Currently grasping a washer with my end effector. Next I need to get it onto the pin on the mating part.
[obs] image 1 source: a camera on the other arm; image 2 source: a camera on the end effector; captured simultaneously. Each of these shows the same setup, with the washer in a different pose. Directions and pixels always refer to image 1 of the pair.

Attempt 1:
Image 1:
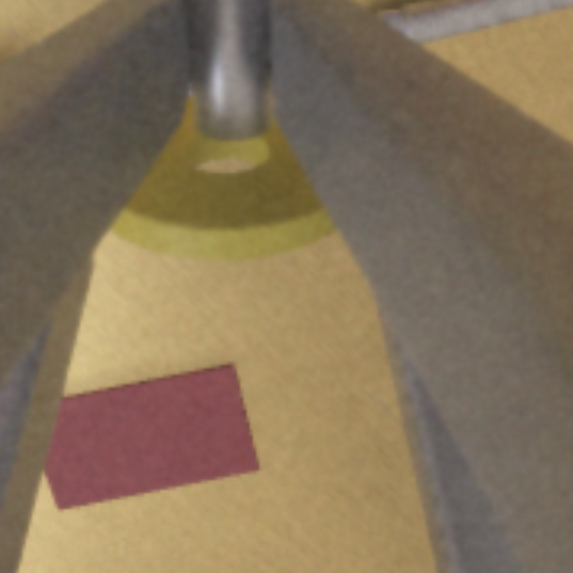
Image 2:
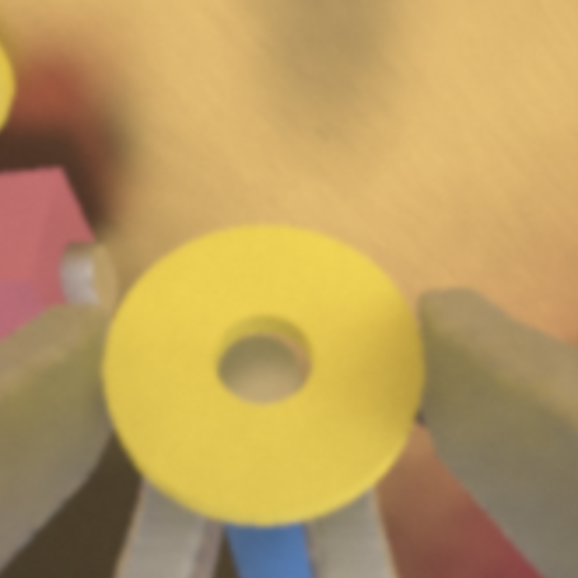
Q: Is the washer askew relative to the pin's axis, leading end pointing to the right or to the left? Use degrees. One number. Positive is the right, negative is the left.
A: +2
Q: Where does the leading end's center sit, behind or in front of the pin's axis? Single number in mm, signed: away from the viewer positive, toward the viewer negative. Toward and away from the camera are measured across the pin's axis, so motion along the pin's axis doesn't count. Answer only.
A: -1.6
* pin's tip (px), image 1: (234,123)

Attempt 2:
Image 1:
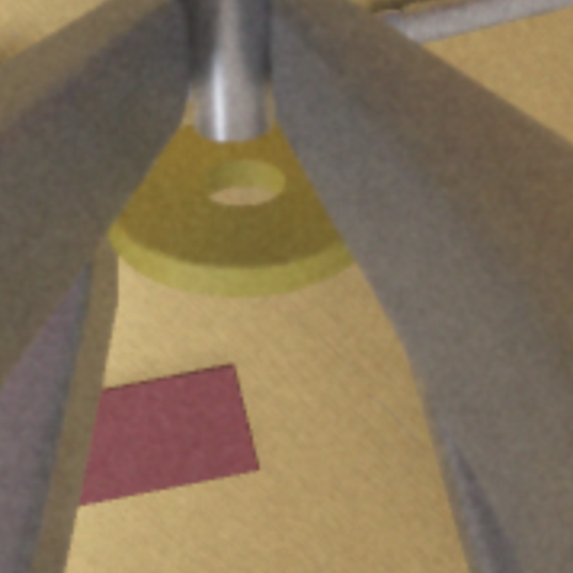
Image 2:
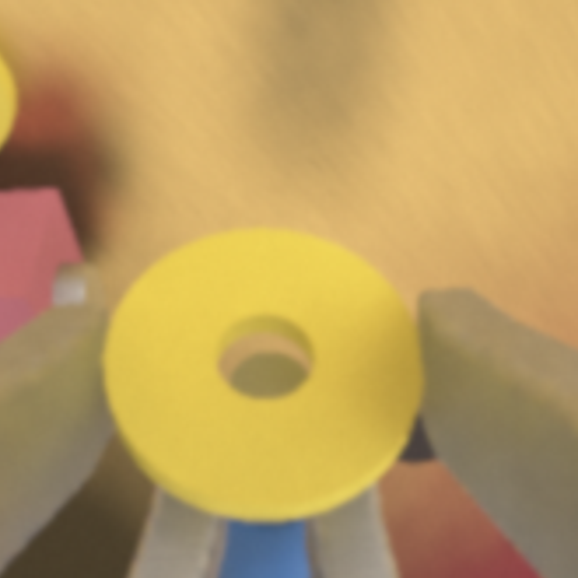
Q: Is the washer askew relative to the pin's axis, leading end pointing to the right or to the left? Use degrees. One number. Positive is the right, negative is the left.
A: +1
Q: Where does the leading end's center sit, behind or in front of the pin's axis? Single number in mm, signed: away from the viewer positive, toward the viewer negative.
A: -2.0
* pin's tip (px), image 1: (234,123)

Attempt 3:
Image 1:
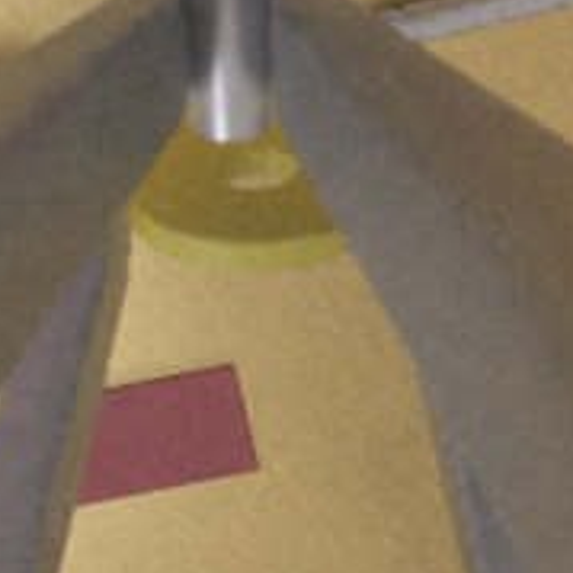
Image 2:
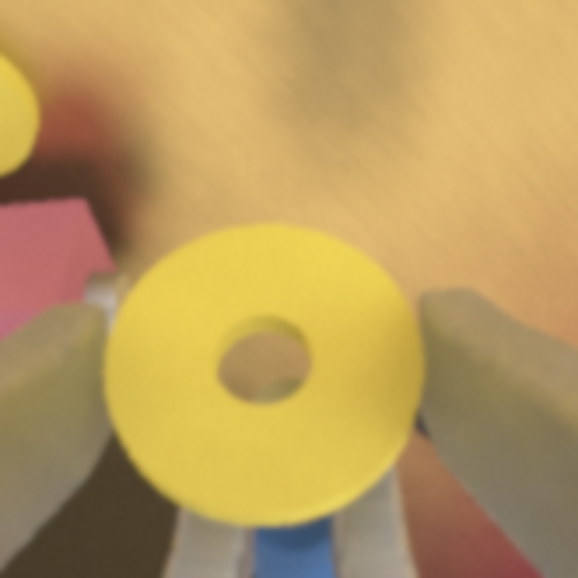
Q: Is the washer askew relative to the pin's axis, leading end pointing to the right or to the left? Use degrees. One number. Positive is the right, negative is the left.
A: 0
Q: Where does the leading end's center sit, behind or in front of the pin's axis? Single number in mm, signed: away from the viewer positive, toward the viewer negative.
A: +2.2
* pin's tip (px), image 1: (234,123)

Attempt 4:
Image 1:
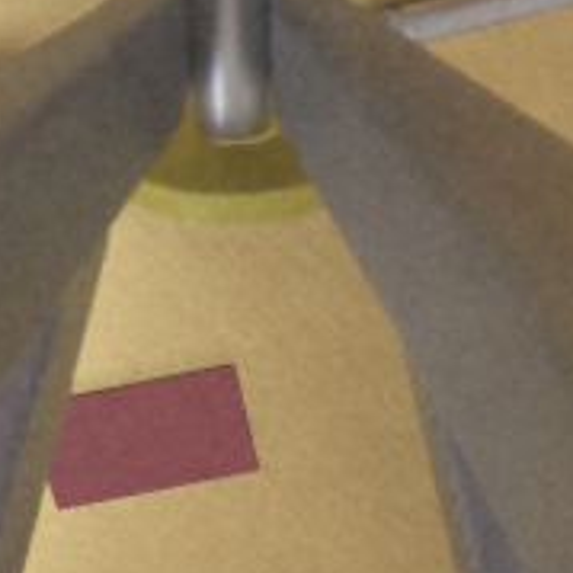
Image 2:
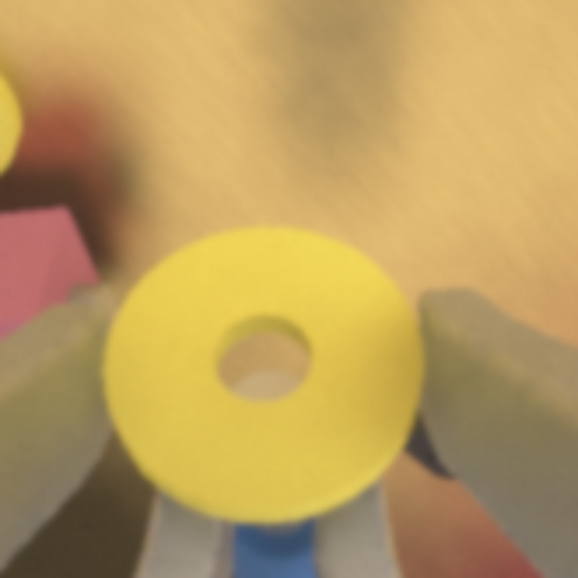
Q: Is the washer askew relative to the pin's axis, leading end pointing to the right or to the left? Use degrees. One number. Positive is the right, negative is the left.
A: 0
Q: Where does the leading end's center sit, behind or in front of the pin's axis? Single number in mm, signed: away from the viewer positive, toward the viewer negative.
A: +3.7
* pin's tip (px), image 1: (234,123)

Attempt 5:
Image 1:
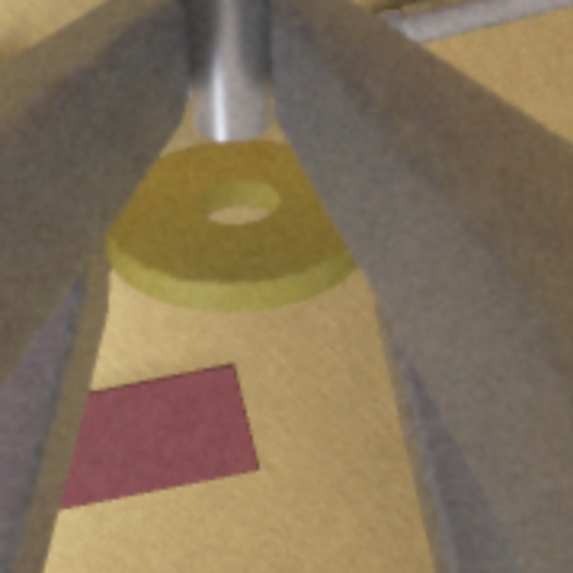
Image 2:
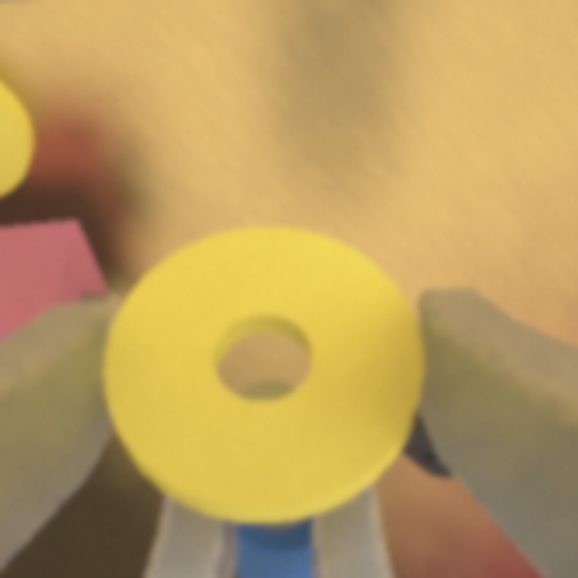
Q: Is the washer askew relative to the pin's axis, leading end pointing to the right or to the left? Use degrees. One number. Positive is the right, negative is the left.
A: 0
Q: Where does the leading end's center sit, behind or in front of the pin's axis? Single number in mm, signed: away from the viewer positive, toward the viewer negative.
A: +0.1
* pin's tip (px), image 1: (234,123)

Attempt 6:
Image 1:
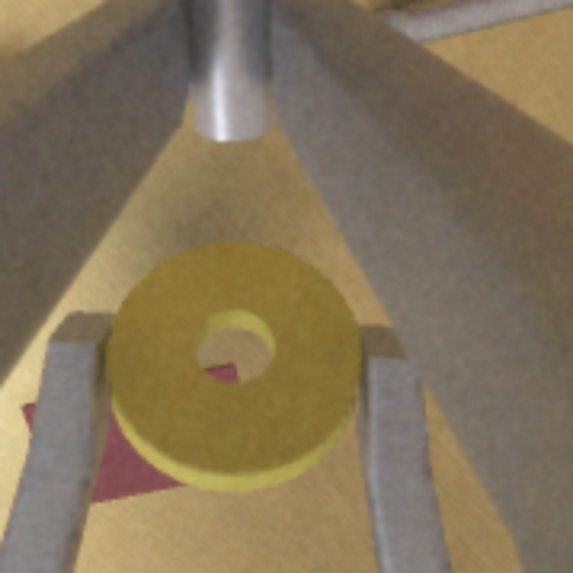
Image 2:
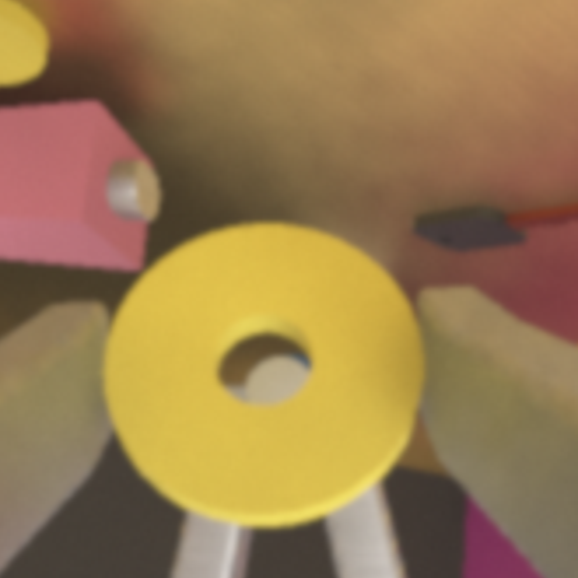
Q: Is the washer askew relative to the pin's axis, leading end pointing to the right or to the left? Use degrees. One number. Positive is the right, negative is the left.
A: +2
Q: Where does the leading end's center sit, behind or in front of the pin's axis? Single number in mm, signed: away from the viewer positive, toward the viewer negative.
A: -0.3
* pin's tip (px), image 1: (234,123)
